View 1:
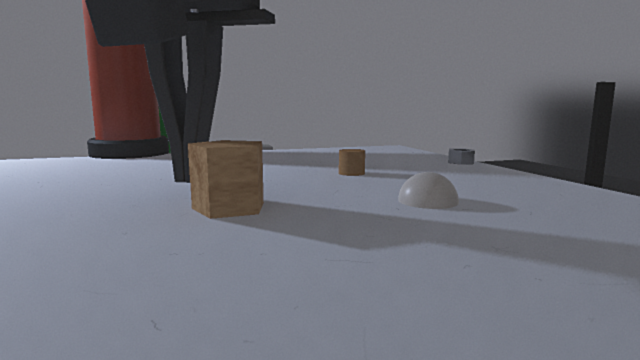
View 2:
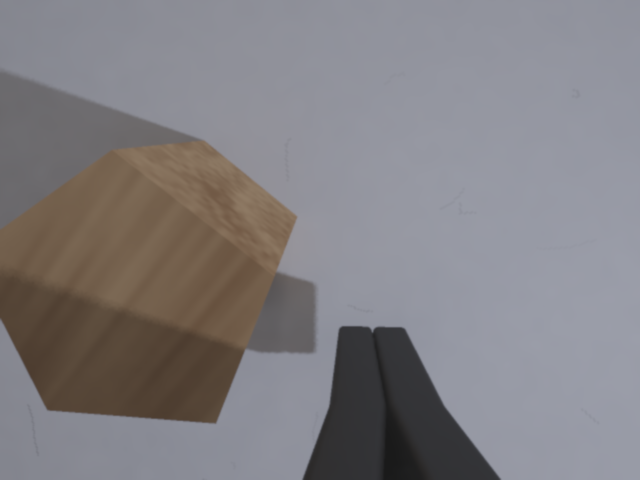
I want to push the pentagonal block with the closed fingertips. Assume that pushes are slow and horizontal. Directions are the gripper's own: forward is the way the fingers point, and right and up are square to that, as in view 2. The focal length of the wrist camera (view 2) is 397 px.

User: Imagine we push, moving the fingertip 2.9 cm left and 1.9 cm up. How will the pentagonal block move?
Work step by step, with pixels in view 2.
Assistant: The push goes from [370, 364] to [243, 285].
In view 2, it goes mostly left.
The center of mass is at [174, 265]. Projected to the push's height, it's at [190, 252].
The push's line passes through the center of mass.
Pushing left, through the center of mass, slides it with almost no turn.
Answer: It slides along with almost no turn.
